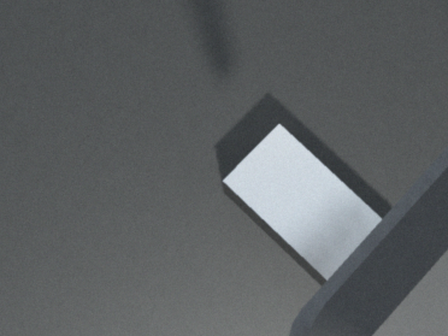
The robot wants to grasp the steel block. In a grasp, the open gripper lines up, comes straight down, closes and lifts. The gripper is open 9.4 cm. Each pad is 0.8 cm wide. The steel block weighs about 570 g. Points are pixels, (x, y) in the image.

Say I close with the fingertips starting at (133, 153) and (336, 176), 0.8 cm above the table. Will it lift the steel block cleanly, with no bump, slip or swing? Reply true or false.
false
